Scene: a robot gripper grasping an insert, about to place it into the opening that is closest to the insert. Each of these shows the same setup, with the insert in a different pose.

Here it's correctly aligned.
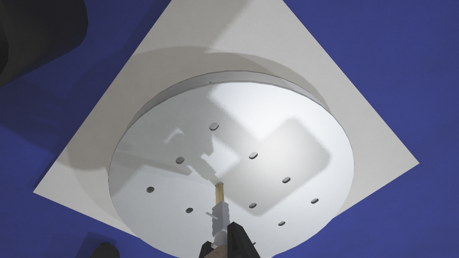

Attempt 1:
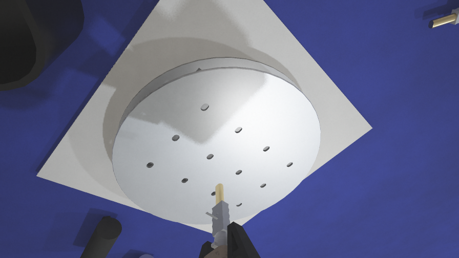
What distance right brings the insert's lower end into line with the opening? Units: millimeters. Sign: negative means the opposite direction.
-2

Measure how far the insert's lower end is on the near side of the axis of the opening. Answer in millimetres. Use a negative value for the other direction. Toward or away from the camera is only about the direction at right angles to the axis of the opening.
3
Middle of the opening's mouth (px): (210, 156)

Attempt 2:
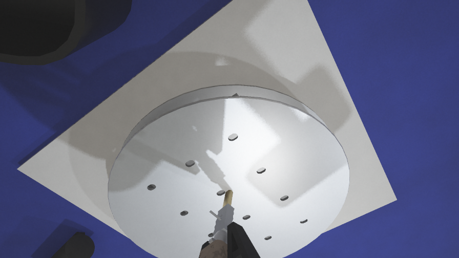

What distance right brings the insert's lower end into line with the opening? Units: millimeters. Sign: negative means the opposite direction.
-5

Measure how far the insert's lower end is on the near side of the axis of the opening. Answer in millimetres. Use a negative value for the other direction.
0
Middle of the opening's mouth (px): (220, 192)

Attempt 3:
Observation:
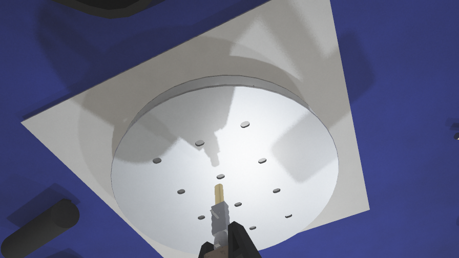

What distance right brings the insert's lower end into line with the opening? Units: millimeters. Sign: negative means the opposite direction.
1

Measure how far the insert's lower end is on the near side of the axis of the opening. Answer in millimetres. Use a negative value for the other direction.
3
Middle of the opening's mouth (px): (220, 176)

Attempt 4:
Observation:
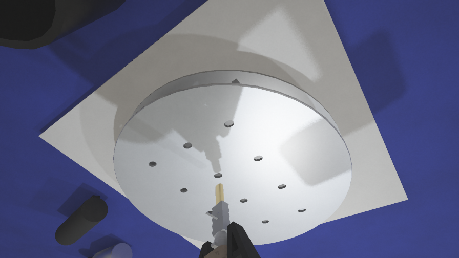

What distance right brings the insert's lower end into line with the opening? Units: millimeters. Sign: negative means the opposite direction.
-1

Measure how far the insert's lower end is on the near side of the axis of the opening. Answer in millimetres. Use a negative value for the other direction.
0
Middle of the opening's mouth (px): (218, 175)

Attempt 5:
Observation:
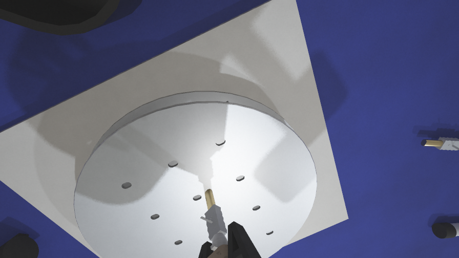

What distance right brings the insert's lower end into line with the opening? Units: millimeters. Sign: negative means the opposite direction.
-7

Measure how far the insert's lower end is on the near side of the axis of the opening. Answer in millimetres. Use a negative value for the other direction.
3
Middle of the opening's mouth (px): (197, 197)

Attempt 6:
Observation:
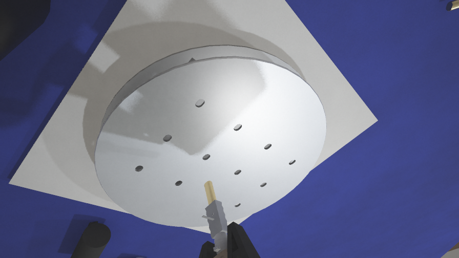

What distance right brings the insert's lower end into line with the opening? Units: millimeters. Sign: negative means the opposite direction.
2

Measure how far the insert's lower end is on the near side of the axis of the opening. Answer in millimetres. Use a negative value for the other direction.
-3
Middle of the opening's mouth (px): (206, 157)

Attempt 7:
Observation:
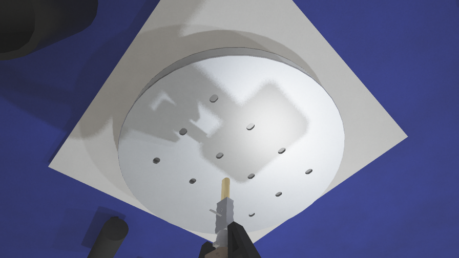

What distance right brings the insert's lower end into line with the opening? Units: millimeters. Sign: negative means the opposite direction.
-3

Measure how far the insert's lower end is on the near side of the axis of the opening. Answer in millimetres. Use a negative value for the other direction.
-2
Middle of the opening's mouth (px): (219, 155)
